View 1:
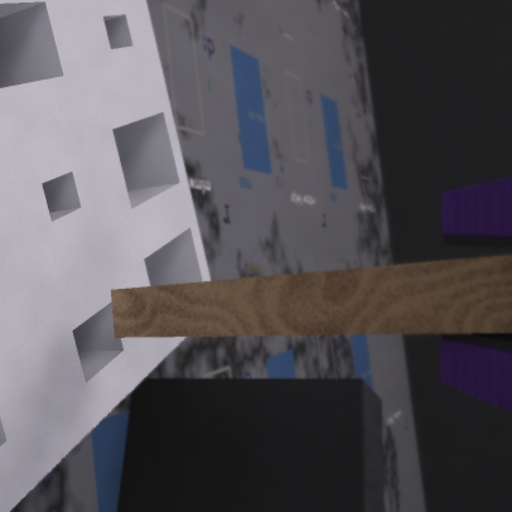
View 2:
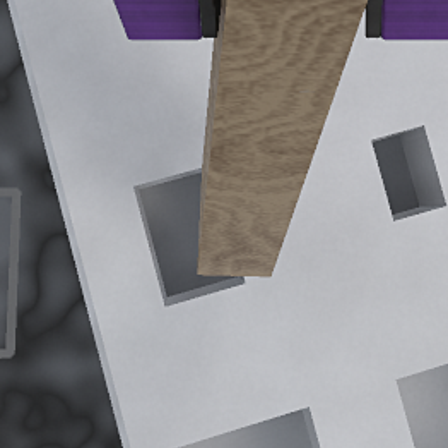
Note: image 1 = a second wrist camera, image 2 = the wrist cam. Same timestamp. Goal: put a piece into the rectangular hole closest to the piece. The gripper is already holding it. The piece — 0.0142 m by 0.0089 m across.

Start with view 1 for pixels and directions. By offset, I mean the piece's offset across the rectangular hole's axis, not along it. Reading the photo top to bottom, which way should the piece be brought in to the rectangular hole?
Toward the bottom
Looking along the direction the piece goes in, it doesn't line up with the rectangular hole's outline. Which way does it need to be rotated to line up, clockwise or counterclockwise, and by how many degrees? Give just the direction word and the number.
counterclockwise 18
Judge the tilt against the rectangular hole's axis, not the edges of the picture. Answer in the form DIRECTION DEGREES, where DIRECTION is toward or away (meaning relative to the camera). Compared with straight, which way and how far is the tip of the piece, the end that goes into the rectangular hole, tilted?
away 17
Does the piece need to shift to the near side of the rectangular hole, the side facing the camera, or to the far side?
far
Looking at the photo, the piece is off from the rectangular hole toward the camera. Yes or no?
Yes
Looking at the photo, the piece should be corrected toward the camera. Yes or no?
No
